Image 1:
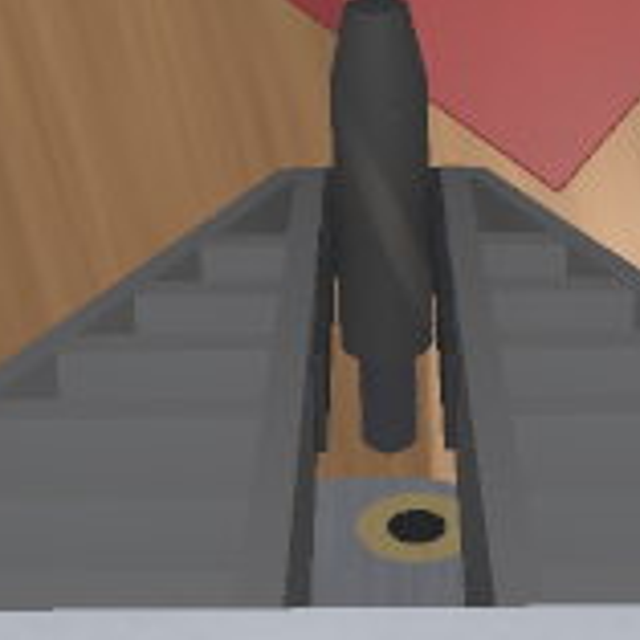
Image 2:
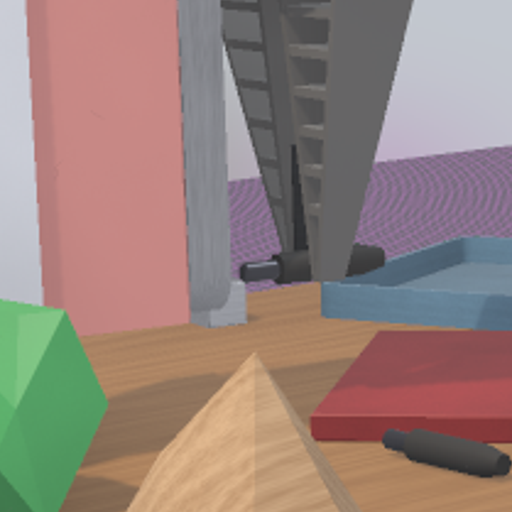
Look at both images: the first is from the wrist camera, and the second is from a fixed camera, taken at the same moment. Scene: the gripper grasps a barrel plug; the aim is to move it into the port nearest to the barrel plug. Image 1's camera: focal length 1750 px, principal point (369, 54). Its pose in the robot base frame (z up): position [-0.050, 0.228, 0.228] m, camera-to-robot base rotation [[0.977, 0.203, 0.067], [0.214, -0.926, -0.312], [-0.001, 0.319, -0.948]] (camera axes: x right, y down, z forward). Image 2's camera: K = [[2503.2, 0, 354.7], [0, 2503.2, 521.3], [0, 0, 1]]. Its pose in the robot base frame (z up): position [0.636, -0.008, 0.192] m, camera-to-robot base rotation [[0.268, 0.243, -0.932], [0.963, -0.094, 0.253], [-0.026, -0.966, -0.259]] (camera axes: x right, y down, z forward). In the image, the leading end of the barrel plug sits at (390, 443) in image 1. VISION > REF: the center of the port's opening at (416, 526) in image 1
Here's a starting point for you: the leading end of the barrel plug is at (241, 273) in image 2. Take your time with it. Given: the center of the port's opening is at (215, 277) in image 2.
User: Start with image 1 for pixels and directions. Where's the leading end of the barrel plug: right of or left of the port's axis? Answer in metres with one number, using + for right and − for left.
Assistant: -0.0025
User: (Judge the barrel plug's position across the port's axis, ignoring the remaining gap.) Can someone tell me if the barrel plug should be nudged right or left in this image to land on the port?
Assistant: It should be nudged right.
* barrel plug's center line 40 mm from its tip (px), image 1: (377, 47)
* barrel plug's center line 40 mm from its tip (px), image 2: (368, 258)
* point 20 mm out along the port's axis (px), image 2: (280, 270)
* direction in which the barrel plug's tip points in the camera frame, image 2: [-0.87, 0.15, -0.47]
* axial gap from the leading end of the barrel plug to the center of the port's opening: 0.0093 m
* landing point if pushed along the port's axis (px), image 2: (211, 276)
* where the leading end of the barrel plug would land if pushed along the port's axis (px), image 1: (391, 527)
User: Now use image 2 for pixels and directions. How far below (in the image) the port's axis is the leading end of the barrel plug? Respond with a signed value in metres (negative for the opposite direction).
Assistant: -0.0004
